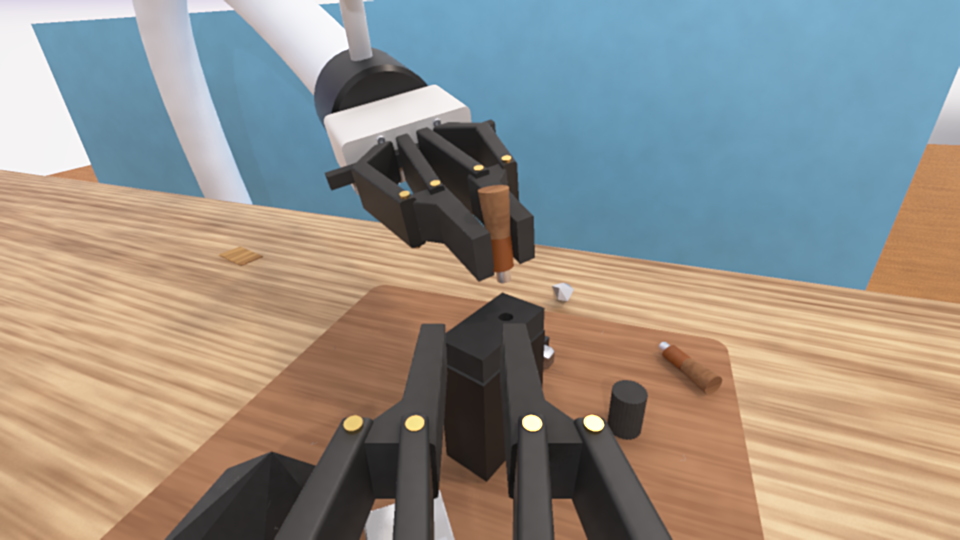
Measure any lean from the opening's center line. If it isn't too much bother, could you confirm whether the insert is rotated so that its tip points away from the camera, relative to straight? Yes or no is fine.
No
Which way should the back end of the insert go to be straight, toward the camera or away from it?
Toward the camera, by 5°.
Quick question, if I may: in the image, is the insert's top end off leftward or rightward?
It is off 6° leftward.
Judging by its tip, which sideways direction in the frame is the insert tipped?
Right
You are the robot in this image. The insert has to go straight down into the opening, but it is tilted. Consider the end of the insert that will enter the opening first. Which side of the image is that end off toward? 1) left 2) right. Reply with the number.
2
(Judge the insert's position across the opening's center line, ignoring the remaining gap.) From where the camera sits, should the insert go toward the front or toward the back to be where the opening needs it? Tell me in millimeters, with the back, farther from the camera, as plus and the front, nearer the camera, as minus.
+2 mm
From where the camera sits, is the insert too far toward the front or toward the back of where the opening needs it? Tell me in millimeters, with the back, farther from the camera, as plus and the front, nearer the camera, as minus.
-2 mm
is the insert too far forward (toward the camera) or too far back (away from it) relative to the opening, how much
too far forward, 2 mm
